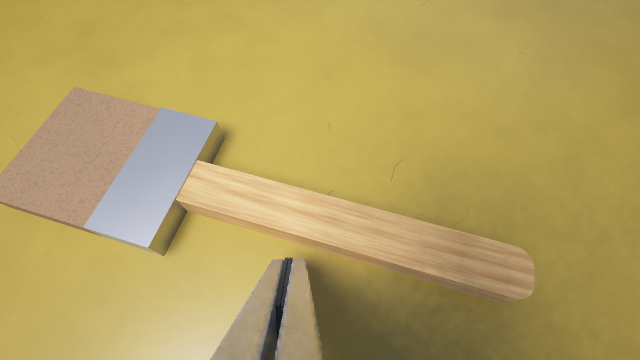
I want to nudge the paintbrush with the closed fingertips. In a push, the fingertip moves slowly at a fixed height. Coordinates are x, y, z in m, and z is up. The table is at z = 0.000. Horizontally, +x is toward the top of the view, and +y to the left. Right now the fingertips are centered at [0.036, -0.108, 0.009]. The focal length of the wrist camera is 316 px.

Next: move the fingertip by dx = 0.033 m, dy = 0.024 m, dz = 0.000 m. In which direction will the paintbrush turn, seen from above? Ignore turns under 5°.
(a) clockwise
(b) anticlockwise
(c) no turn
b

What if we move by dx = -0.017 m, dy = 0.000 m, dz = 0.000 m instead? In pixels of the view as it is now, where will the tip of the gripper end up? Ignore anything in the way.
[287, 329]
